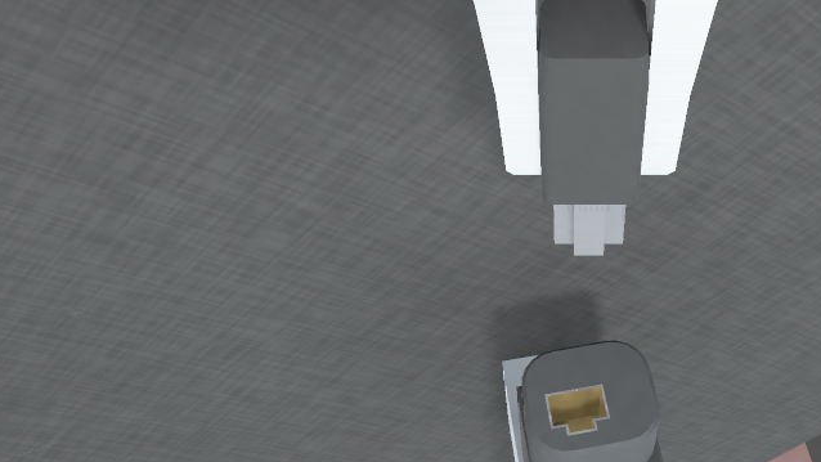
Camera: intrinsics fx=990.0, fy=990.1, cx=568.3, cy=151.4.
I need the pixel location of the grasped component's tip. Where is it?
(588, 228)
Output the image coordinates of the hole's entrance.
(577, 406)
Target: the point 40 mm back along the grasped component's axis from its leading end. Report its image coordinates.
(592, 67)
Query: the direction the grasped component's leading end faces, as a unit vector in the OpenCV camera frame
[0.00, 0.63, 0.78]
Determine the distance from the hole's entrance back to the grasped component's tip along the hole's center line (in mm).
69.3 mm
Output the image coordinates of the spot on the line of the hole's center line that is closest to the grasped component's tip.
(579, 233)
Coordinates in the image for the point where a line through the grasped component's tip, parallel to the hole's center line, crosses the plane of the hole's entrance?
(583, 402)
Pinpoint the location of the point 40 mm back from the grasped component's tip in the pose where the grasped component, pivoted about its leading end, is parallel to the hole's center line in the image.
(592, 67)
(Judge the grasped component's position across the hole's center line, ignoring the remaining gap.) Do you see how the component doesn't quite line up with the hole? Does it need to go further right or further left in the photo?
It needs to go further left.
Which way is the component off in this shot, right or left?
It's off to the right.
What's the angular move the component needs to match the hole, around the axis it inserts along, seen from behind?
11 degrees counterclockwise
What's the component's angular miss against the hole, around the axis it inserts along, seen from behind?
11 degrees clockwise
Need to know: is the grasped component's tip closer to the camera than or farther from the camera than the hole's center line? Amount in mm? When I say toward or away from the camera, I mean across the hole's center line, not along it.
farther, 0.9 mm
